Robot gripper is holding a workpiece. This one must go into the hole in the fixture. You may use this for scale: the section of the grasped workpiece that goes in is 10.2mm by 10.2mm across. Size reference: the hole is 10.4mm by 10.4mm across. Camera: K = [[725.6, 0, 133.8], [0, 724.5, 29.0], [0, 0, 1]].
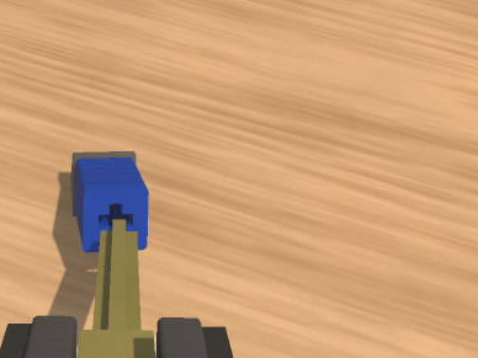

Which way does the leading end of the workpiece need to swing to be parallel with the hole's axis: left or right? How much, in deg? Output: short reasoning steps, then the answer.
Leading end at (118,237)
50 mm back along its center line: (116,331)
If it were straight, that would be at (150,337)
The difference has a component of 30.6 px left
At about 4.75 px/mm, that's 30.6 / 4.75 = 6.4 mm
Its tail end leans asin(6.4 / 50) = 7° that way, so its leading end points right
Answer: left, 7 degrees
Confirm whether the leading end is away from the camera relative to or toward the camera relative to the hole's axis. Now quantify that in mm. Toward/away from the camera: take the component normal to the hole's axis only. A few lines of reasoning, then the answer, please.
Leading end at (118,237), hole at (115,220)
Gap along the axis ≈ 12.5 mm
Pushed straight in, it lands at (113,219)
Its miss has a component of 2.1 px toward the camera
Scale that way ≈ 3.15 px/mm
Offset = 2.1 / 3.15 = 0.7 mm
Answer: toward, 0.7 mm
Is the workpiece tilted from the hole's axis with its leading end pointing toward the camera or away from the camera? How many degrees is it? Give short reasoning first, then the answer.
Leading end at (118,237)
50 mm back along its center line: (116,331)
If it were straight, that would be at (150,337)
The difference has a component of 15.8 px toward the camera
At about 4.26 px/mm, that's 15.8 / 4.26 = 3.7 mm
Its tail end leans asin(3.7 / 50) = 4° that way, so its leading end points away from the camera
Answer: away, 4 degrees
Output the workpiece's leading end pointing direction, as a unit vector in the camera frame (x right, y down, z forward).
[-0.01, -0.12, 0.99]
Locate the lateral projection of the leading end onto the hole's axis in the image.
(121,238)
